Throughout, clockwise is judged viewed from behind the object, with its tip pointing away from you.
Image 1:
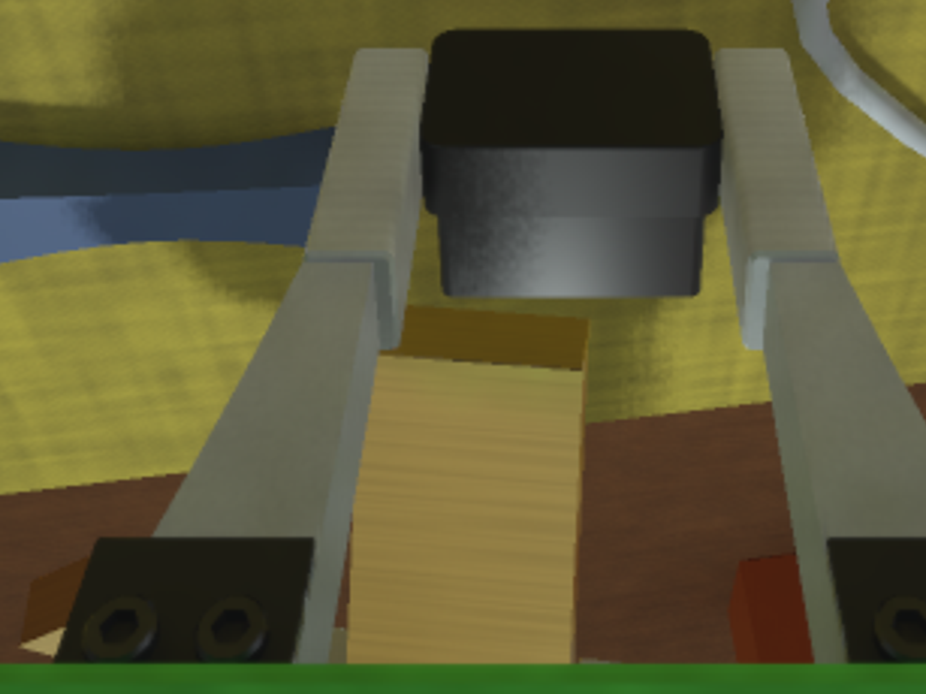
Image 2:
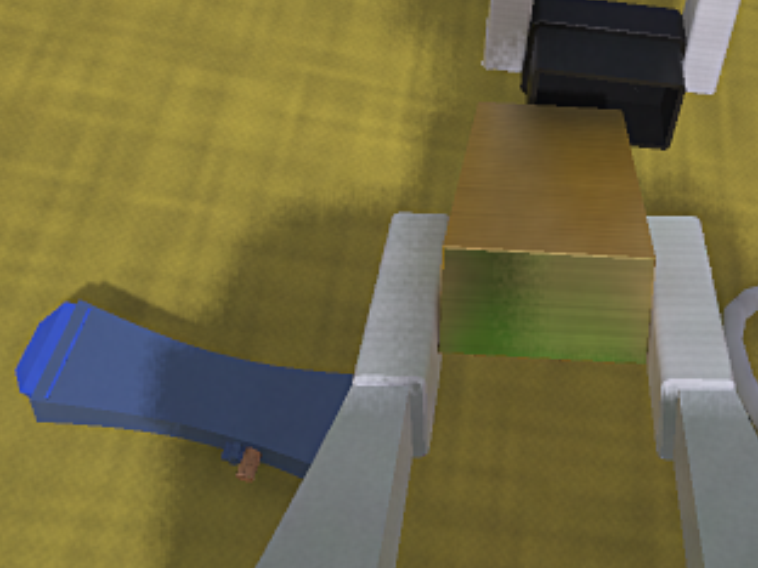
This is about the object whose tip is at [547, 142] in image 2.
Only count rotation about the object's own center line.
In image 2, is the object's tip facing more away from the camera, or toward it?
Away

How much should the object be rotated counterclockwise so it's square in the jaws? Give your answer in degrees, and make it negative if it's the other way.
3
